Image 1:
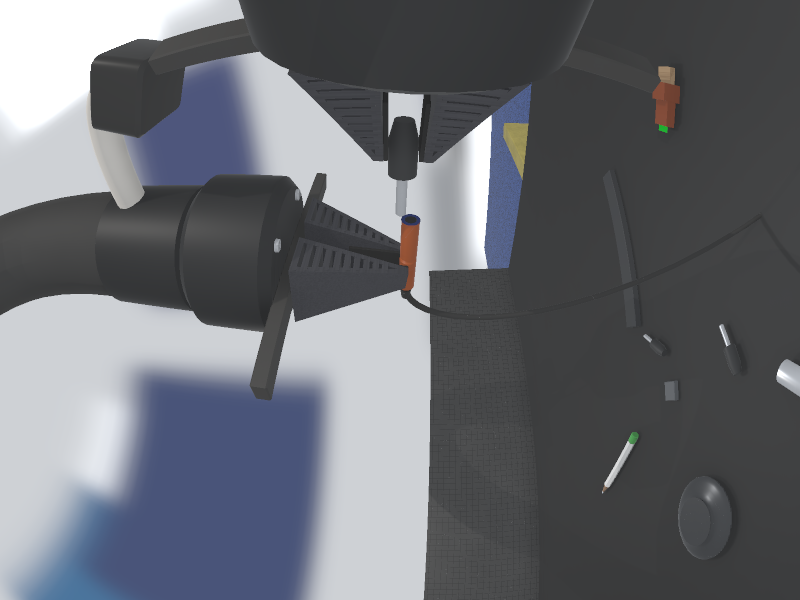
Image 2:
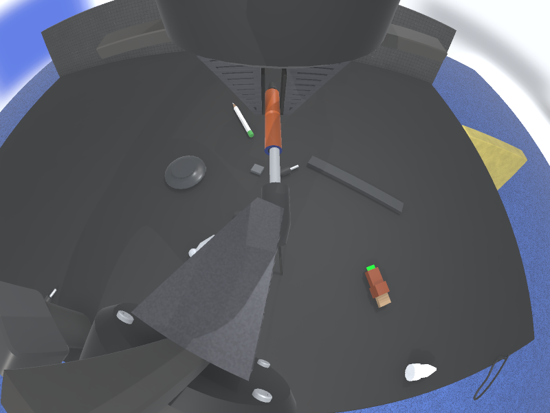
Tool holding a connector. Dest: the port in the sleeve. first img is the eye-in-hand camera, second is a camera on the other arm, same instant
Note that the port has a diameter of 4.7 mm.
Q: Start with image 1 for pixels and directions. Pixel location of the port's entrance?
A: (410, 219)
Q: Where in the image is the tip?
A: (400, 214)
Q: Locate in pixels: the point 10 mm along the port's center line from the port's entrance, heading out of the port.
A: (412, 198)
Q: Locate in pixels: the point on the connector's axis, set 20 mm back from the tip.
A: (402, 168)
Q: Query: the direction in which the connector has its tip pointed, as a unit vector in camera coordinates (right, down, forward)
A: [-0.01, 0.65, 0.76]
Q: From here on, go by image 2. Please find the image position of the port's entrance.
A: (273, 150)
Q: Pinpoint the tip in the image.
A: (274, 149)
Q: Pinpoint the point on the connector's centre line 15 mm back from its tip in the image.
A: (275, 181)
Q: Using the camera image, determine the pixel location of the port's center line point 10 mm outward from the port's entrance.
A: (273, 170)
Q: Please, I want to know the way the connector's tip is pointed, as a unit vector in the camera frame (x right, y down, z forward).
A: [0.00, -0.92, 0.39]
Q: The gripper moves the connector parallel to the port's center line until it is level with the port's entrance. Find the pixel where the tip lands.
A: (274, 144)
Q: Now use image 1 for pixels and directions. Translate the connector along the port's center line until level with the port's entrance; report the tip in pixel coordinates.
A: (400, 219)
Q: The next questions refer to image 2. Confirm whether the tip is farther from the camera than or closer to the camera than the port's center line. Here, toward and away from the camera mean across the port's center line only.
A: closer
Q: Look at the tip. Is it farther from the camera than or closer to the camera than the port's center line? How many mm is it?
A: 4 mm closer
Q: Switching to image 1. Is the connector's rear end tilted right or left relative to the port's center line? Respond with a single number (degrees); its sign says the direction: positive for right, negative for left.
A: 0
